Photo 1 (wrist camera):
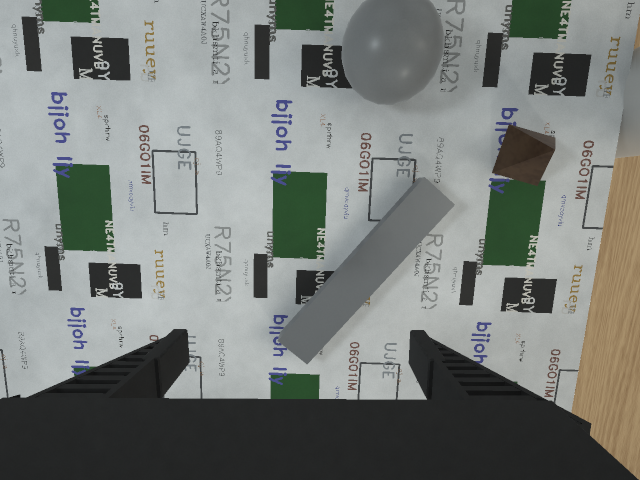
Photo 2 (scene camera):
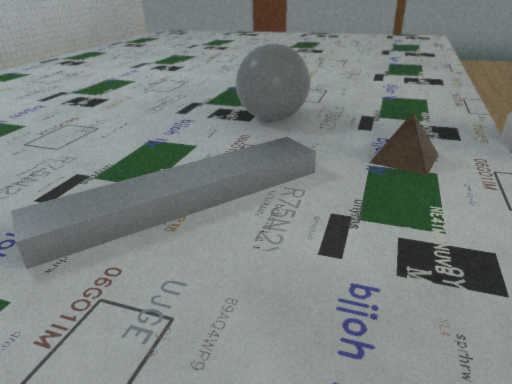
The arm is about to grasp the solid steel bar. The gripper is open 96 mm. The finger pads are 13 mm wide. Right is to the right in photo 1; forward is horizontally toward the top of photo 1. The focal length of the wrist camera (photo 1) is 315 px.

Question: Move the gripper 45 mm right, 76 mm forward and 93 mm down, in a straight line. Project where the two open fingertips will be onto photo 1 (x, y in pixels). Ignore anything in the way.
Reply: [303, 177] and [442, 177]

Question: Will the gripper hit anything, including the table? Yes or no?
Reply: No
